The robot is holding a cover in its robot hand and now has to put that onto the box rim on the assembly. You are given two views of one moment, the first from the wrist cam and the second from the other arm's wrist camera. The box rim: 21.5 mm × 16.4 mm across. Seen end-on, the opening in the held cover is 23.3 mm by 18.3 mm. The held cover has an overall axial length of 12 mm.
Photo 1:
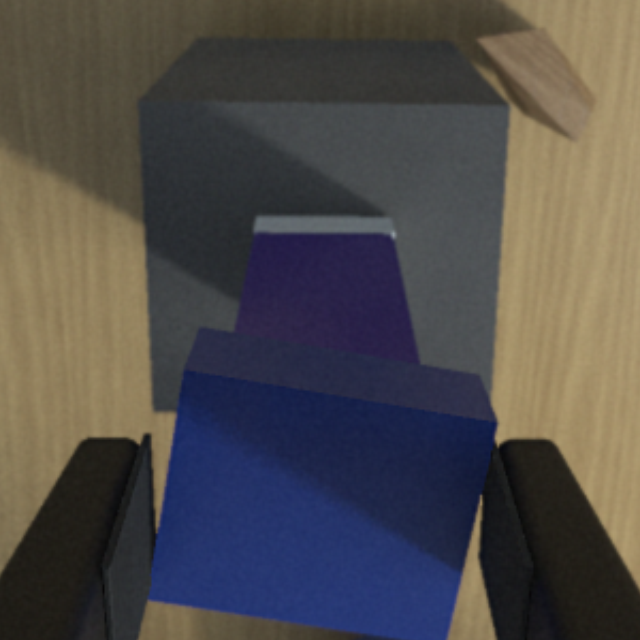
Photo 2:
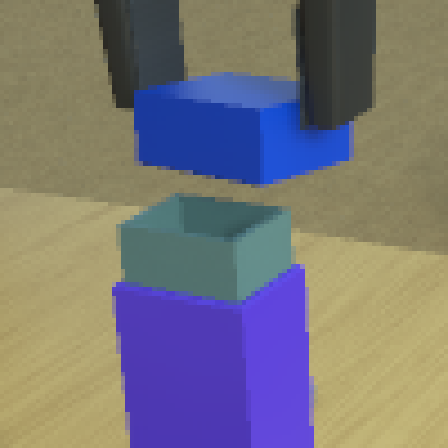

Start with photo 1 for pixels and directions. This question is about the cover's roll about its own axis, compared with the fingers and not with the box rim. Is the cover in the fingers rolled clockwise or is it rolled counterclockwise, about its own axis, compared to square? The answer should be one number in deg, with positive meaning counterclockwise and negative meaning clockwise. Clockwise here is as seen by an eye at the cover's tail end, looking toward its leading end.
-9.8
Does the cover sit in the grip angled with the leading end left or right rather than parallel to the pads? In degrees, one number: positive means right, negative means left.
0.2
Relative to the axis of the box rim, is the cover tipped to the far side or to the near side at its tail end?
Near side
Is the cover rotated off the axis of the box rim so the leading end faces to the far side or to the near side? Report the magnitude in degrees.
Far side, 4.4 degrees
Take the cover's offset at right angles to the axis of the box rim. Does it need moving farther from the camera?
Yes.
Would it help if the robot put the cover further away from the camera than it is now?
Yes
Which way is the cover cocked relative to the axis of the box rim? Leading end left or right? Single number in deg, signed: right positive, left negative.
0.1
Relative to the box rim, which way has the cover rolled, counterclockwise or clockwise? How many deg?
Clockwise, 9.8 degrees
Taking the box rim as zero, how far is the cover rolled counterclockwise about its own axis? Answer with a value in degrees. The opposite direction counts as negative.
-9.8
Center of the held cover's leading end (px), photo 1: (320, 454)
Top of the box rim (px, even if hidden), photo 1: (323, 540)
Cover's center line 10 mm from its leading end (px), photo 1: (319, 502)
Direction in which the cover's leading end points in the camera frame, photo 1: [-0.02, -0.24, 0.97]
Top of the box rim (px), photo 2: (203, 216)
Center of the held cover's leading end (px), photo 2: (243, 161)
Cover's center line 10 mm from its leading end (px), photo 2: (241, 101)
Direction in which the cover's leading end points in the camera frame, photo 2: [0.03, 0.92, 0.40]
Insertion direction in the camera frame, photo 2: [0.07, 0.89, 0.46]
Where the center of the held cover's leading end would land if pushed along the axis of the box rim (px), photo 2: (245, 191)
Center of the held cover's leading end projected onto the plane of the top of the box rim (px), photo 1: (320, 430)
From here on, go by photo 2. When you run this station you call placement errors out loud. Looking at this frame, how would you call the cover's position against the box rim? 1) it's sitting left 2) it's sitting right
2
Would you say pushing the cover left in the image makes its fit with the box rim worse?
No
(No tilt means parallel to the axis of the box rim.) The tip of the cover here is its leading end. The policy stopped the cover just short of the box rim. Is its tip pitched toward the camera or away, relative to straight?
Its tip is pitched toward the camera.
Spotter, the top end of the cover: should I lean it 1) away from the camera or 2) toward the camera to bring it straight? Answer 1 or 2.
2
